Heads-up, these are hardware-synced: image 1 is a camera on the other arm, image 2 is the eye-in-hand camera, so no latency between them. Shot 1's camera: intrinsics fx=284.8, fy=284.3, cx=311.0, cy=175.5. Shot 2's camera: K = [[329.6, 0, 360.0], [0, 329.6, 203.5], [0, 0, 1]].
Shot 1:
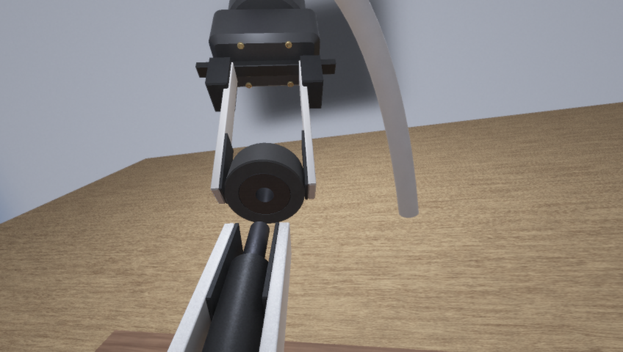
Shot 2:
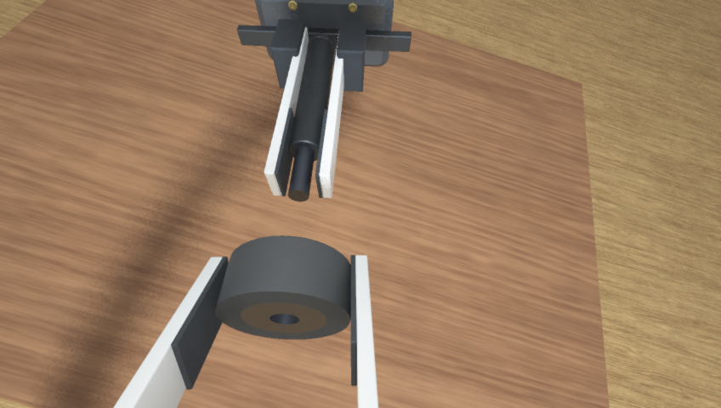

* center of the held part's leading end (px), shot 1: (264, 195)
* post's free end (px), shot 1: (259, 229)
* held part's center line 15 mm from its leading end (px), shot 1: (266, 179)
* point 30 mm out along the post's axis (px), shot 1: (267, 196)
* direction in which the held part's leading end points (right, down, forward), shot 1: [0.05, 0.55, -0.83]
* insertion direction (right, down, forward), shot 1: [0.02, 0.44, -0.90]
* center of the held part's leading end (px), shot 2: (292, 267)
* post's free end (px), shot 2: (298, 196)
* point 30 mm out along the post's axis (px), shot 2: (288, 263)
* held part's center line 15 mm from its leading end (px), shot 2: (286, 306)
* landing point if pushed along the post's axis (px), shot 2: (302, 196)
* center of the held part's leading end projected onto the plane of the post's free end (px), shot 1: (256, 229)

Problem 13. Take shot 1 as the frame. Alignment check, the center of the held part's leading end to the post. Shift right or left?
right

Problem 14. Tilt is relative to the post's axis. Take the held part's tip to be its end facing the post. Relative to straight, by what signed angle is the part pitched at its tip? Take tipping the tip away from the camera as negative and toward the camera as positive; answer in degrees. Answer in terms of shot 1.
-7°
